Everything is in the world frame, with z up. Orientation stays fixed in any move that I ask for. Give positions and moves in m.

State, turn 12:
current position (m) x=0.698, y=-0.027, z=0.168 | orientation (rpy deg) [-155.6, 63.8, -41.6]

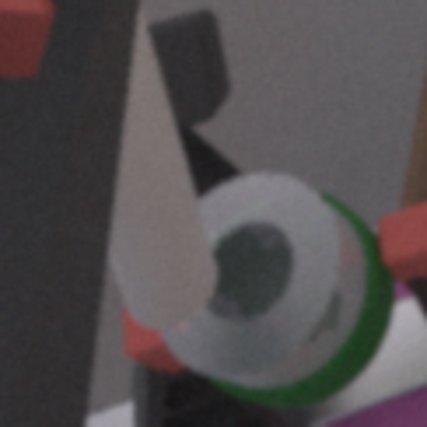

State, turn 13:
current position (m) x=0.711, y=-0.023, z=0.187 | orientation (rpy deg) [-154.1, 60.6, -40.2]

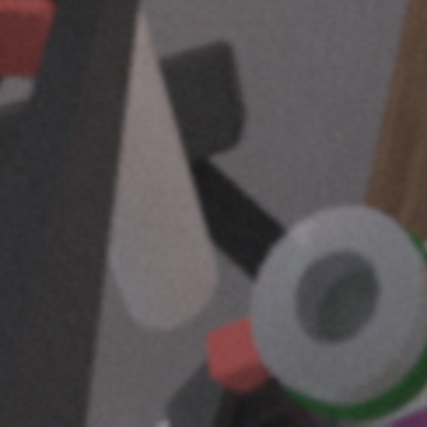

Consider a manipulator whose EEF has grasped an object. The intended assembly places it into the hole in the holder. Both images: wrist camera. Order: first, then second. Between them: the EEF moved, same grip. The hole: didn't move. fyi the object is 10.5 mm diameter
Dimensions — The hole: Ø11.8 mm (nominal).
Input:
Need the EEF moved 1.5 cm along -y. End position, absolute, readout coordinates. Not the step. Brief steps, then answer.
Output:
Now at x=0.711, y=-0.023, z=0.187
Move by x=0.000, y=-0.015, z=0.000
x: 0.711 + 0.000 = 0.711
y: -0.023 - 0.015 = -0.038
z: 0.187 + 0.000 = 0.187
Answer: x=0.711, y=-0.038, z=0.187
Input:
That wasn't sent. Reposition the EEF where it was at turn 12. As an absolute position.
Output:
x=0.698, y=-0.027, z=0.168
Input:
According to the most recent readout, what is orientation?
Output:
[-154.1, 60.6, -40.2]
